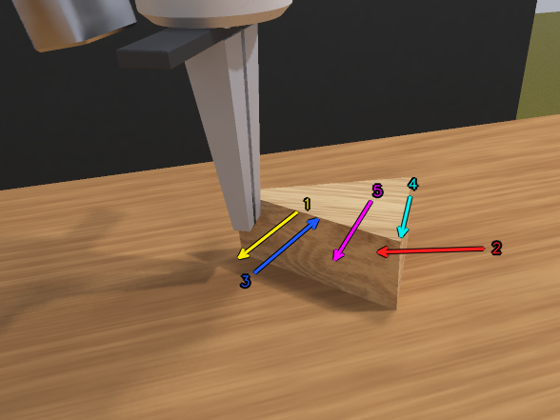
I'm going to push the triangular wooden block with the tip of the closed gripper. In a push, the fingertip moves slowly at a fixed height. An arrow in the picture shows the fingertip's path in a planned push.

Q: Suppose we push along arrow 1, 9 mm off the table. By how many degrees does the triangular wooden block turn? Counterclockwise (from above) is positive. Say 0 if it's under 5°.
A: 24
